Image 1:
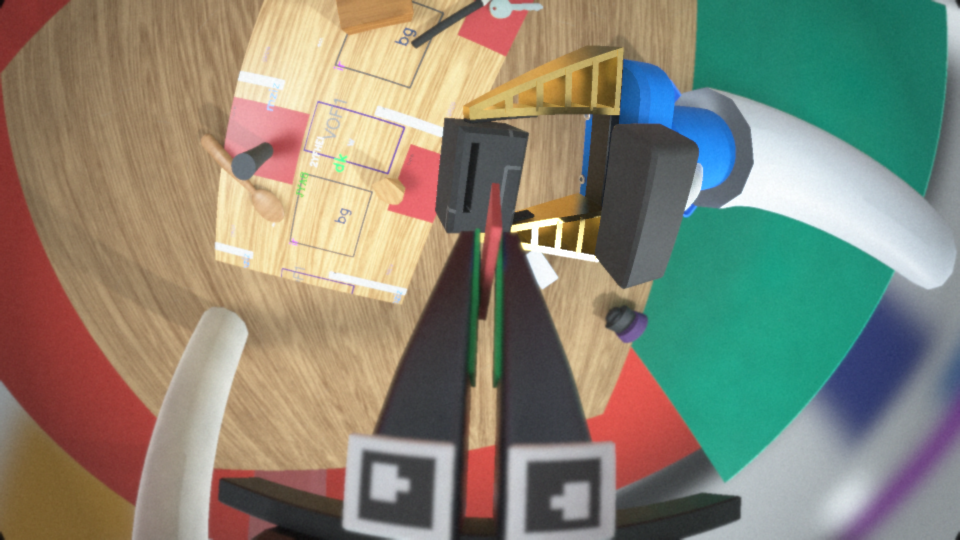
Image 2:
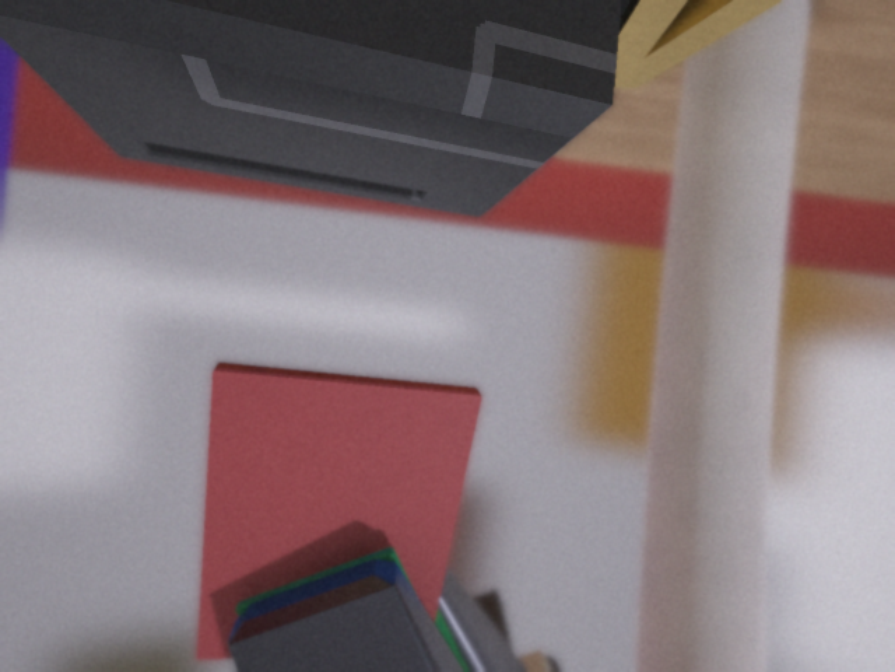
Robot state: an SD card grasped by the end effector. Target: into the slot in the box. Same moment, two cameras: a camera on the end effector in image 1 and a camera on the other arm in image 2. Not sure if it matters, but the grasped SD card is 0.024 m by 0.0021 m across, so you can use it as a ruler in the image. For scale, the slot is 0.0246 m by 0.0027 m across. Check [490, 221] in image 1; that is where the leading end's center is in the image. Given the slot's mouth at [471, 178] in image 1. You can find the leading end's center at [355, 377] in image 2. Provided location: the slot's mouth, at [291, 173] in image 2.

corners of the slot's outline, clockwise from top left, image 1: [472, 142], [479, 143], [470, 212], [463, 212]
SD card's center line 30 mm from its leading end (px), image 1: [488, 273]
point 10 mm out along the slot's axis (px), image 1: [480, 188]
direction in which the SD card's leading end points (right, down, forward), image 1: [0.03, -0.51, 0.86]
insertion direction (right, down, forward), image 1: [-0.31, -0.53, 0.79]
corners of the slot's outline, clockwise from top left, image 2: [140, 142], [424, 192], [419, 200], [150, 154]
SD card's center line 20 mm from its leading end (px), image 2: [330, 559]
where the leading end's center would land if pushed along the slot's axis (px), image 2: [376, 183]
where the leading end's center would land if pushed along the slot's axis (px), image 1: [472, 199]
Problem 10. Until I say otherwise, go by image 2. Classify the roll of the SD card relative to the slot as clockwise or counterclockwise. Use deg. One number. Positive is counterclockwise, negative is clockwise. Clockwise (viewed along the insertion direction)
+1
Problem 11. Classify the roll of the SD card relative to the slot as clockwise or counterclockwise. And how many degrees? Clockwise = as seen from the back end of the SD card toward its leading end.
counterclockwise, 1°
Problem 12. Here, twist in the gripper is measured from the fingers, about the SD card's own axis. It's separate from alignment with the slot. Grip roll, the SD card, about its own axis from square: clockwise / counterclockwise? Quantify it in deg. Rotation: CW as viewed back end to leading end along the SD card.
clockwise, 6°
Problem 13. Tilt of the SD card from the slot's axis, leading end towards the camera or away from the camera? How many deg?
towards, 20°
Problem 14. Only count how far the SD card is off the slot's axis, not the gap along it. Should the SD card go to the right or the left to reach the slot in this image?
The left
